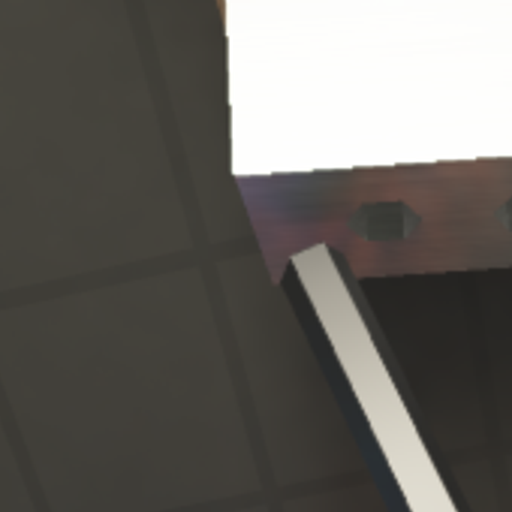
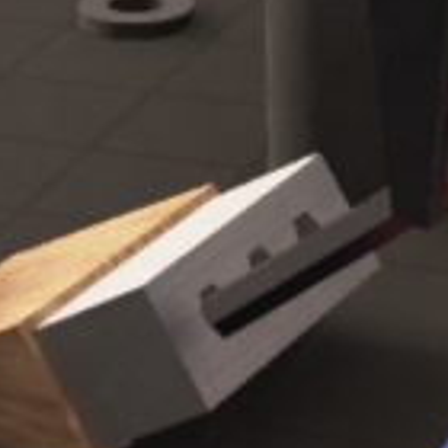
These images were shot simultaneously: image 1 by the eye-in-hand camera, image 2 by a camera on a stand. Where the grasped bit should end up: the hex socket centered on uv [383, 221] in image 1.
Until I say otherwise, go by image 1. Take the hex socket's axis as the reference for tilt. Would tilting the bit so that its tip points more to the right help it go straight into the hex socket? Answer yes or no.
yes

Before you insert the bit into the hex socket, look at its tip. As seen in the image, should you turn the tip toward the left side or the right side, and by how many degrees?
The right side, 20.4 degrees

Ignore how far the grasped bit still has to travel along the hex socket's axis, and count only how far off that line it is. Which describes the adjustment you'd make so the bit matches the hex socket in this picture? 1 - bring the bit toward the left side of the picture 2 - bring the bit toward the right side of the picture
2

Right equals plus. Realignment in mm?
7.6 mm

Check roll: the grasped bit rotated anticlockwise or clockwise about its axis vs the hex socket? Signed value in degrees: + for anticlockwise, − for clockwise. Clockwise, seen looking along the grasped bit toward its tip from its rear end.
0.7

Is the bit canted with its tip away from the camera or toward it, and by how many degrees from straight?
Tip away from the camera, 6.9°

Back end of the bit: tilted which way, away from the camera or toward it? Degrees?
Toward the camera, 6.9°

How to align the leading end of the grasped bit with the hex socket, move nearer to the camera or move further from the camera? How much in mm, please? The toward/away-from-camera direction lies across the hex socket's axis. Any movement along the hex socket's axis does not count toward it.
0.5 mm nearer

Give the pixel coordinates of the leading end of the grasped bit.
(310, 264)

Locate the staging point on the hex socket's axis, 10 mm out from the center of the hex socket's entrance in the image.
(390, 315)

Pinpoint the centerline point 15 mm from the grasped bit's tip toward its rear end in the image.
(370, 388)

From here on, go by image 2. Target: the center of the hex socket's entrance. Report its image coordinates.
(217, 308)

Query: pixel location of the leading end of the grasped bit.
(212, 319)

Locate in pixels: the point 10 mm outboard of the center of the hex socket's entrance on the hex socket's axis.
(269, 287)

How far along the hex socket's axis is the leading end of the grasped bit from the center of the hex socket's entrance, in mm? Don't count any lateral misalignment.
4.0 mm

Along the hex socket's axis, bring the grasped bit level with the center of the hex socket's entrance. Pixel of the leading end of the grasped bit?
(192, 328)

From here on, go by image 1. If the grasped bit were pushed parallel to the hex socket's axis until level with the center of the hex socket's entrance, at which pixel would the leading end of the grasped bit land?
(308, 227)

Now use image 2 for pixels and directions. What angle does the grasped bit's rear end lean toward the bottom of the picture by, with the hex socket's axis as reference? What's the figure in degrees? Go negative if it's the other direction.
-8.6

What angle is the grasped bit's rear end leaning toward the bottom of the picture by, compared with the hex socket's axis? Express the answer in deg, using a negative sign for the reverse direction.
-8.6
